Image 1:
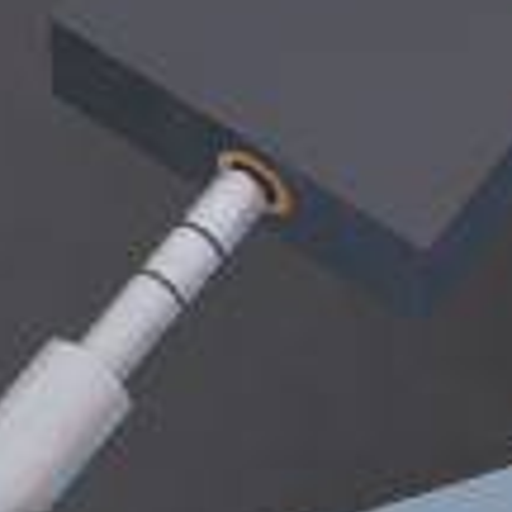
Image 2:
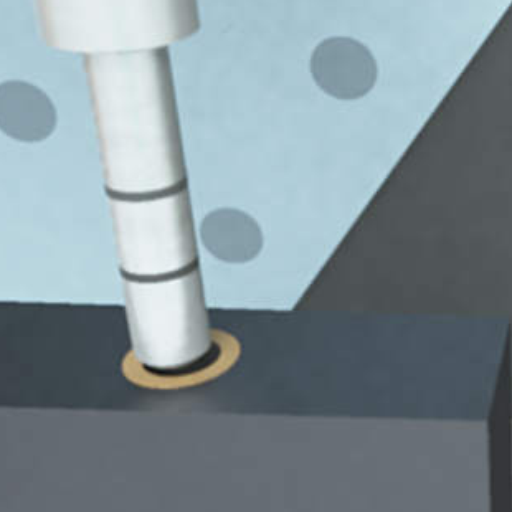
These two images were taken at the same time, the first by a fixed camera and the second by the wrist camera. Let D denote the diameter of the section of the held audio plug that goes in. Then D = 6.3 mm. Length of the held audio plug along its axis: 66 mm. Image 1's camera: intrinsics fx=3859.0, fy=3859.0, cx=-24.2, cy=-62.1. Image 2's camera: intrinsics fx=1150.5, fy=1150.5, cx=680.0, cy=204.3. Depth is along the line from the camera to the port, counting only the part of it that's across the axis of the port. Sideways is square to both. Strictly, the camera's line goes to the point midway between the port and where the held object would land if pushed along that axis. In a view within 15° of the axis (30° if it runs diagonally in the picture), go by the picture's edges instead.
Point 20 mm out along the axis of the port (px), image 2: (149, 153)
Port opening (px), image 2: (182, 357)
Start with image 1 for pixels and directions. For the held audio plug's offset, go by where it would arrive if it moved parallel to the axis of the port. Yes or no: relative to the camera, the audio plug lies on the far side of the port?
No
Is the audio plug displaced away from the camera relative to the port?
No
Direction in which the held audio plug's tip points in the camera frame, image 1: [0.61, -0.67, 0.41]
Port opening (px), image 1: (254, 182)
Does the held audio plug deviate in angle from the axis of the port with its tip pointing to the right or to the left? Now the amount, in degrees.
0°
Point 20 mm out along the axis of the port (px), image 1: (148, 309)
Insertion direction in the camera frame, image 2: [-0.05, 0.90, 0.43]
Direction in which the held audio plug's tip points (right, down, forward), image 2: [-0.05, 0.90, 0.43]
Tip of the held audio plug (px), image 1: (248, 183)
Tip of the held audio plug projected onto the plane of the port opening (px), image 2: (176, 365)
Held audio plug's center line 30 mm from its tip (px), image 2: (121, 29)
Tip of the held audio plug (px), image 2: (174, 354)
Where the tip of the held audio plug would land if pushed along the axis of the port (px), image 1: (254, 176)
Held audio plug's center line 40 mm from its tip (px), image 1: (32, 443)
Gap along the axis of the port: 1.1 mm
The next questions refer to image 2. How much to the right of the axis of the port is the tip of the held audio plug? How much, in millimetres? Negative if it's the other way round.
-0.6
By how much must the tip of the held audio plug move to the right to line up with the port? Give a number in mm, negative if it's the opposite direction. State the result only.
0.6
